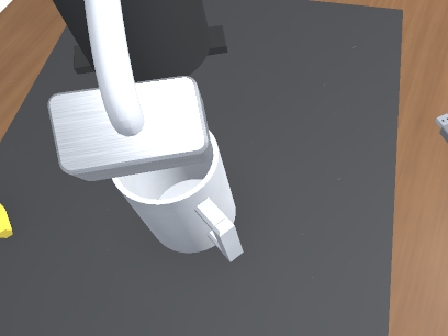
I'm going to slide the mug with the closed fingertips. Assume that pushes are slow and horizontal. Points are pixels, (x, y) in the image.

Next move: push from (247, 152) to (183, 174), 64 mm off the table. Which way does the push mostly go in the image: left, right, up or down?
left

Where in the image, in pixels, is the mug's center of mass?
(187, 198)

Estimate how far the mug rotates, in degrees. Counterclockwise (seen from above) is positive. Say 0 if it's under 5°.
0
